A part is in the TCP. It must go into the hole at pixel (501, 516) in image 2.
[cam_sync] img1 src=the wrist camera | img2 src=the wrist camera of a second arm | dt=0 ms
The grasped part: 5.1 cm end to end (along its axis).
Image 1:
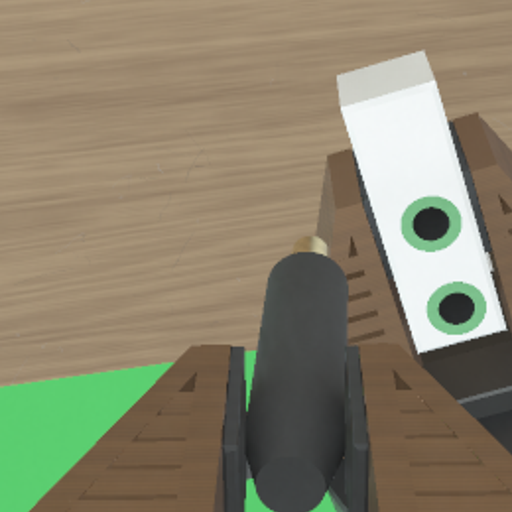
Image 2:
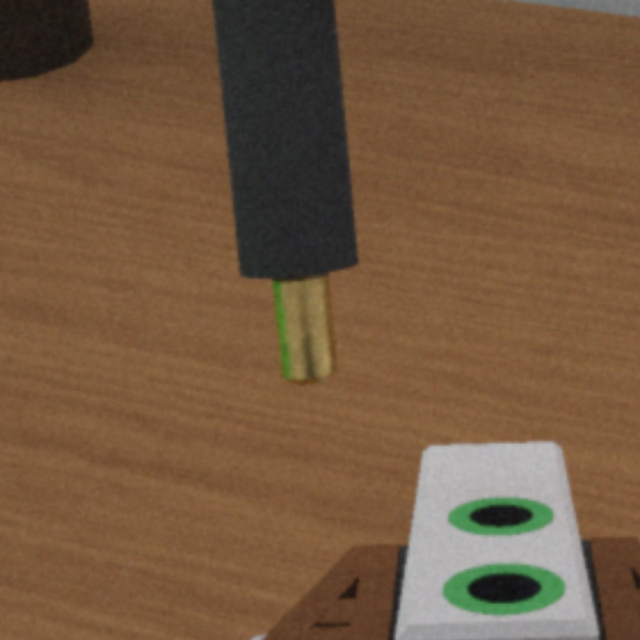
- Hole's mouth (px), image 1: x=431, y=224
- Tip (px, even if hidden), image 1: x=310, y=249
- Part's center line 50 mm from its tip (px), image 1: x=291, y=480
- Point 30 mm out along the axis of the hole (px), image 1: x=459, y=328
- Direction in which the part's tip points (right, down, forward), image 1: [0.05, -0.28, 0.96]
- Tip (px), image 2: x=310, y=380
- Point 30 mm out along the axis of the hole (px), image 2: x=493, y=192
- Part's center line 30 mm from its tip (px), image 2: x=280, y=70
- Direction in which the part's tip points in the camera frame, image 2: [0.08, 0.99, 0.08]
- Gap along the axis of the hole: 1.1 cm
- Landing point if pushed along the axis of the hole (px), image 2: x=315, y=494
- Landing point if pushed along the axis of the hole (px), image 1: x=309, y=215
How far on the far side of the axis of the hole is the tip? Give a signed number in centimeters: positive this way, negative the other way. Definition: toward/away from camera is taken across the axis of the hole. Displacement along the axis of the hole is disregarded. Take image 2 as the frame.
+0.9
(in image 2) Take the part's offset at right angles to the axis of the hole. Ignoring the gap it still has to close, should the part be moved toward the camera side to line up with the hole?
Yes
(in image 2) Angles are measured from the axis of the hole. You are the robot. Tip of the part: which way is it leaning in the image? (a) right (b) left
a
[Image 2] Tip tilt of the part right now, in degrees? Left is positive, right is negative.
-3°
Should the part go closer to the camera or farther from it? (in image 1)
Farther
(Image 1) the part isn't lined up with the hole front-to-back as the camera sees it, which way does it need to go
back, away from the camera
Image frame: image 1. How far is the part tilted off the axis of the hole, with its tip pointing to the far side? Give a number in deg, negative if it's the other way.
+1
